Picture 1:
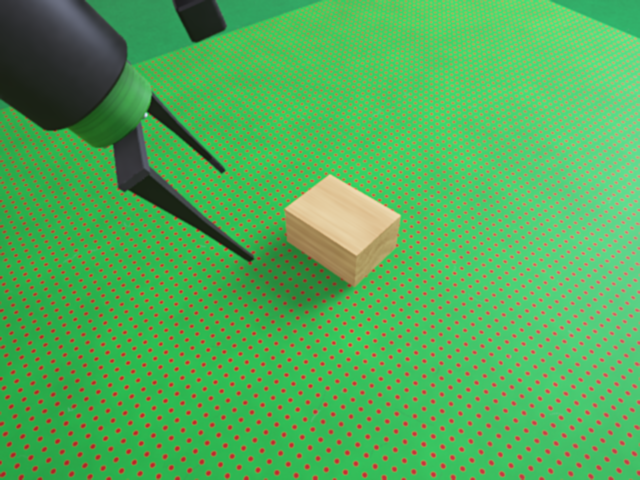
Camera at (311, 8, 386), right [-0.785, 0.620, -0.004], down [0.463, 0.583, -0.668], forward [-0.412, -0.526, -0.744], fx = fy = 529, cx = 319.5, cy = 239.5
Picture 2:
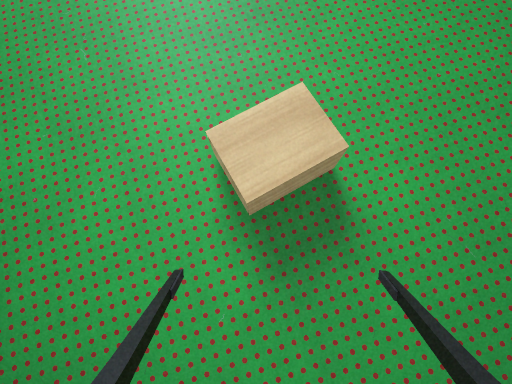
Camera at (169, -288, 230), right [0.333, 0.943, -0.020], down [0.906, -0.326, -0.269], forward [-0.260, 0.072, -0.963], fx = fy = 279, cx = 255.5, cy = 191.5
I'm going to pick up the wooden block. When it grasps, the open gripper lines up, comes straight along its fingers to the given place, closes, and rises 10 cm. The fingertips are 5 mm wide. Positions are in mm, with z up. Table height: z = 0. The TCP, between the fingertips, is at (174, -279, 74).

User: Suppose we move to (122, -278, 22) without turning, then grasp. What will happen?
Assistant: It slips out as the fingers close.

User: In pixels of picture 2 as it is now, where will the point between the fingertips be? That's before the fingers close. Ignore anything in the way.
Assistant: (253, 205)

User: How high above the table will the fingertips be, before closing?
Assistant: 22 mm
